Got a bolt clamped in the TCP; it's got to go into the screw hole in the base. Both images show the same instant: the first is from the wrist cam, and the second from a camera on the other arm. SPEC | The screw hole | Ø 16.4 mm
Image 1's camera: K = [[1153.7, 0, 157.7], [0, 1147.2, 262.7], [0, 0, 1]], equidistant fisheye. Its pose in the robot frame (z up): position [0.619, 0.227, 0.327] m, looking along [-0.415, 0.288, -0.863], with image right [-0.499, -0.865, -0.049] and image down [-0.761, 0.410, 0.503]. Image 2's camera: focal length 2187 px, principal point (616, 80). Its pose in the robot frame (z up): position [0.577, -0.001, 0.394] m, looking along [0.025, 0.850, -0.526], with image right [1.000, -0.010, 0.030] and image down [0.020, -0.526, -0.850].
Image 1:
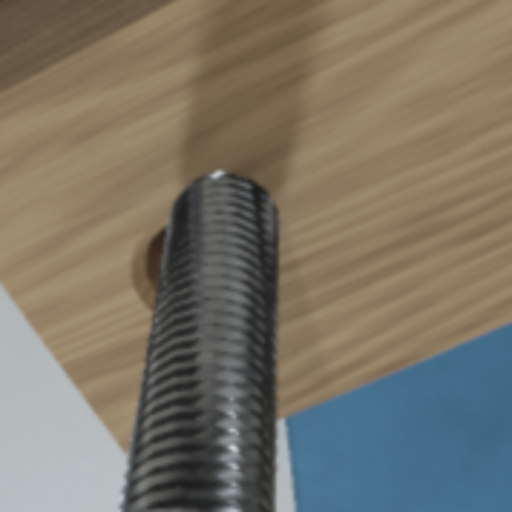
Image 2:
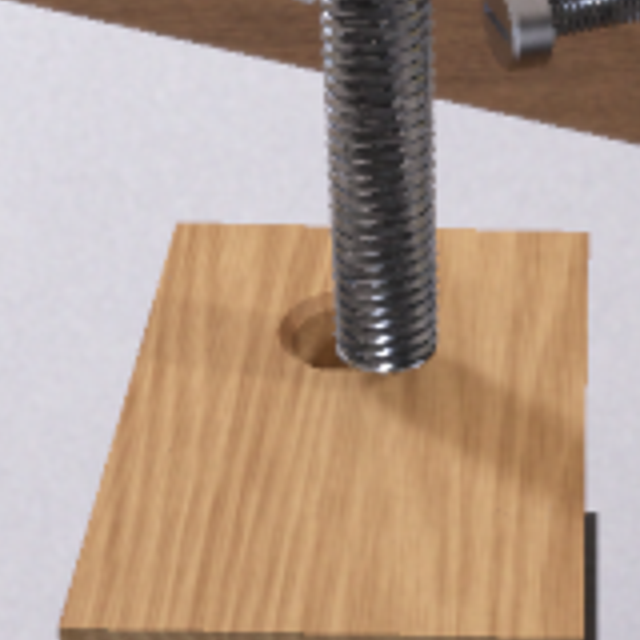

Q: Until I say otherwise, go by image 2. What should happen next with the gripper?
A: Swing the bolt's tail end 3° toward the camera, pivoting on its tip. Move the bolt 7 mm left and 9 mm away from the camera. Then guide it straight in.
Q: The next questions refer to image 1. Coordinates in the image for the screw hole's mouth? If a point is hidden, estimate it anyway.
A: (198, 271)
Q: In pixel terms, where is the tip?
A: (225, 218)
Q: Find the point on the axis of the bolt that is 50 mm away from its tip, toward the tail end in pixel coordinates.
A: (203, 449)
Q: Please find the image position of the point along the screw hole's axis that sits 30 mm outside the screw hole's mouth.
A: (193, 389)
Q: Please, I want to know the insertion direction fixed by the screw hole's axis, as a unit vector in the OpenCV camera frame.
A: [0.05, -0.50, 0.86]
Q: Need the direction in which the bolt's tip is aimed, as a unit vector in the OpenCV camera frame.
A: [0.09, -0.53, 0.84]
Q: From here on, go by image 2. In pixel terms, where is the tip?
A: (387, 347)
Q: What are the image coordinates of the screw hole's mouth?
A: (343, 329)
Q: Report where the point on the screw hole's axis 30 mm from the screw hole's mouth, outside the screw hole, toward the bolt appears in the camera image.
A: (336, 171)
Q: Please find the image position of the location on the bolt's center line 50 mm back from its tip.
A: (378, 60)
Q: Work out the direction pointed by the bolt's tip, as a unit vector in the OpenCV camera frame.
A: [-0.02, 0.88, 0.48]
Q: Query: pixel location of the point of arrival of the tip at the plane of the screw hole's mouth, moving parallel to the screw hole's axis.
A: (388, 365)
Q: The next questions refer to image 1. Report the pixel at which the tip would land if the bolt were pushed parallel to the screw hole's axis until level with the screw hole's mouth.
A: (225, 207)
